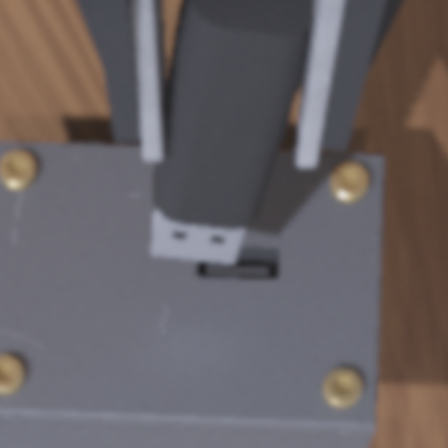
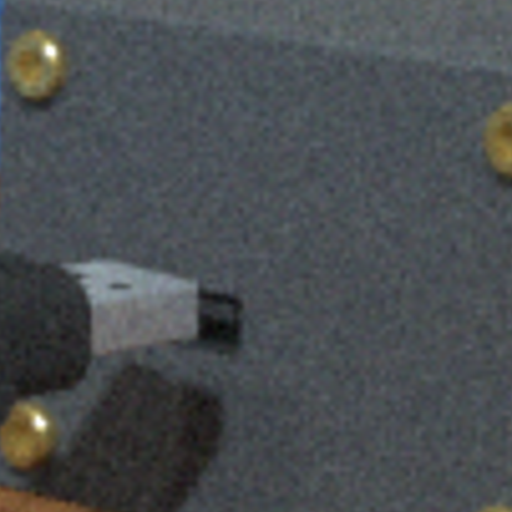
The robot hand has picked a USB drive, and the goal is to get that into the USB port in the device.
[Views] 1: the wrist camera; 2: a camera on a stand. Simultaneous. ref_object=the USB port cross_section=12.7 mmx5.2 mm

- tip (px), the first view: [193, 245]
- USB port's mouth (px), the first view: [237, 262]
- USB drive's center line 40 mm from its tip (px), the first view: [244, 29]
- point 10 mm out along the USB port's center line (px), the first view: [240, 226]
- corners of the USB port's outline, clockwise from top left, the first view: [197, 244], [279, 247], [278, 280], [195, 277]
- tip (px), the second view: [152, 297]
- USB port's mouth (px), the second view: [183, 317]
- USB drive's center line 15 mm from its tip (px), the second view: [10, 324]
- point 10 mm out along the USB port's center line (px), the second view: [104, 332]
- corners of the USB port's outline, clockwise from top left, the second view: [127, 275], [242, 297], [240, 359], [125, 335]
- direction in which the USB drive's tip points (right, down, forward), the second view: [0.81, -0.14, 0.57]
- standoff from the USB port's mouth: 11.7 mm
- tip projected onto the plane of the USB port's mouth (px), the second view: [244, 280]
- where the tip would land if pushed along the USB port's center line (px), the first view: [194, 286]
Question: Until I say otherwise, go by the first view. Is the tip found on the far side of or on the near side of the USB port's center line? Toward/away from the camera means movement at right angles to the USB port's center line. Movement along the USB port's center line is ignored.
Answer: near side
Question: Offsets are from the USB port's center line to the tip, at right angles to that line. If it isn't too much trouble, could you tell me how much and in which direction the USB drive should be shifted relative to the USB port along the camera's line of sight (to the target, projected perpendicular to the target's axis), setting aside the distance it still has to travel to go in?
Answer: 4.0 mm away from the camera
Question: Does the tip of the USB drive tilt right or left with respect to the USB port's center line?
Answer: left
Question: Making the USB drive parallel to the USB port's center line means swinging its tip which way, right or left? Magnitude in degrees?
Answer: right, 8°
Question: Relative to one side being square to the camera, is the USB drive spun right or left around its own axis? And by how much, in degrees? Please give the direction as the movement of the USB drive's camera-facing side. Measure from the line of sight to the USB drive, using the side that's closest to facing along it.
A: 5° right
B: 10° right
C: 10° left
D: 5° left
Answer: B
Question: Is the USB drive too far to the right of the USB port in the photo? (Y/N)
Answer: N
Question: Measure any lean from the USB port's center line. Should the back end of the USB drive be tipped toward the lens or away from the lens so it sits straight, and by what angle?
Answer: Toward the lens, 2°
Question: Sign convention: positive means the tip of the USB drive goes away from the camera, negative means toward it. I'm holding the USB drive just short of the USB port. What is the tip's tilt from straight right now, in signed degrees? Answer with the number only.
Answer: -2
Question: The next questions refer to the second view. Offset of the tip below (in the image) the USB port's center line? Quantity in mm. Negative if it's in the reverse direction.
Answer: -2.1
